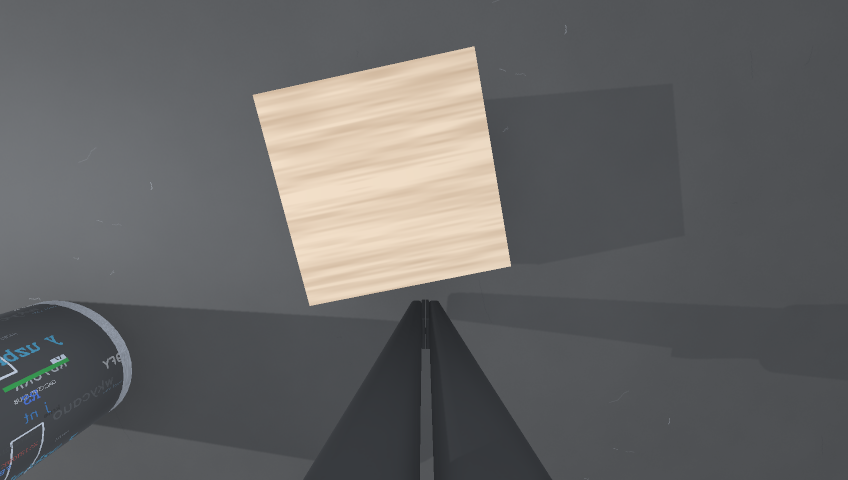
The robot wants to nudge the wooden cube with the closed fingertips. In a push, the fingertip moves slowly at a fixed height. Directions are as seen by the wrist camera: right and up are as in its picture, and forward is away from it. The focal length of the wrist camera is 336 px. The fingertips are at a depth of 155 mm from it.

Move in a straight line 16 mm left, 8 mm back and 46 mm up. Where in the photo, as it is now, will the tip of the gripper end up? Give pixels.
[388, 210]

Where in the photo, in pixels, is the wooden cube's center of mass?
[395, 184]

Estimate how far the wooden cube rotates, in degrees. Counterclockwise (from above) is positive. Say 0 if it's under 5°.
-15
